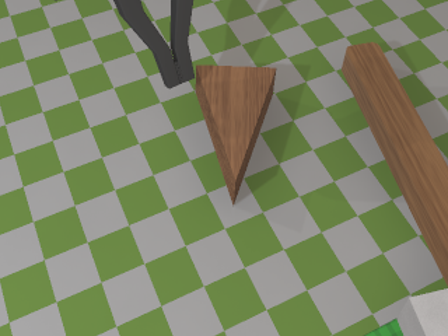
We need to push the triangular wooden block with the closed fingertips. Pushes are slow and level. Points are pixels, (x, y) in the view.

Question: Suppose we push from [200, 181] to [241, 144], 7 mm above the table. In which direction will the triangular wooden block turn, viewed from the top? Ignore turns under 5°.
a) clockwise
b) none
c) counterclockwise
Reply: c
